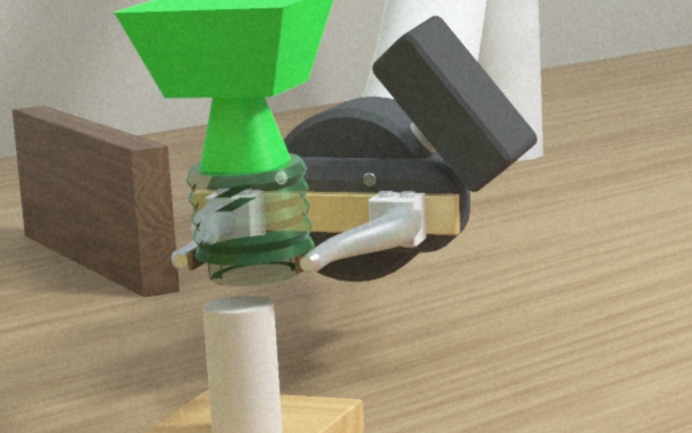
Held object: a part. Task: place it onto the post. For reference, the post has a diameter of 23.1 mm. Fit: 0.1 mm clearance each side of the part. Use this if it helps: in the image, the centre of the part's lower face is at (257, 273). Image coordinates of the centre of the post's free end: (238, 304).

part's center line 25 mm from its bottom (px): (249, 199)
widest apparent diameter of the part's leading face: 96 px
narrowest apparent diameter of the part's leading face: 24 px
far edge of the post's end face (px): (237, 296)
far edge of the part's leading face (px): (255, 261)
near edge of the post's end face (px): (238, 312)
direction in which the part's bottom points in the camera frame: [0.07, 0.96, 0.29]
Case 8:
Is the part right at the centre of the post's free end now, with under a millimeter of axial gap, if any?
no
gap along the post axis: 8.2 mm
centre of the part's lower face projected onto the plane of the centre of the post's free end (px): (258, 297)
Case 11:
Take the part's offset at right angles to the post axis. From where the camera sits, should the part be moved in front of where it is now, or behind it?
in front
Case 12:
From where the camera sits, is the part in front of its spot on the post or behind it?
behind
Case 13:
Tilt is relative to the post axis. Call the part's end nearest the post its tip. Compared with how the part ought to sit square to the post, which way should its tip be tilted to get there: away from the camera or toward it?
Toward it
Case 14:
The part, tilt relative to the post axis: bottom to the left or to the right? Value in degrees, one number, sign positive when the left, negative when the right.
-2
